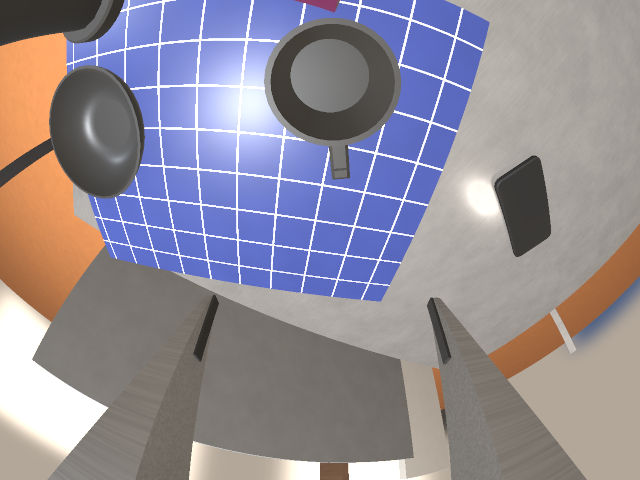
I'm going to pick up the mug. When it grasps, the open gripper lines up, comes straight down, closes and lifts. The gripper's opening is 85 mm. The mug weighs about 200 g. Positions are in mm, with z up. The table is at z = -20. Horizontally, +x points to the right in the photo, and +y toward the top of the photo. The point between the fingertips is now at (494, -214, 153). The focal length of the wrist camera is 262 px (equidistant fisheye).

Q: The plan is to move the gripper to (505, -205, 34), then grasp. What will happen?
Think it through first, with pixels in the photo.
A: Open fingertips: (281, 162) and (395, 164)
Their height above the table: 54 mm
Way in: clear.
The fingers overlap it by 25 mm from their tips.
Width at the pads: 11 mm
Once gripped, the pads press on it head-on.
Weight: about 200 g
Center of mass: (331, 86), 56 mm horizontally from the middle of where it's gripped
The pads can hold that.
Answer: It's held firmly, and lifts cleanly.
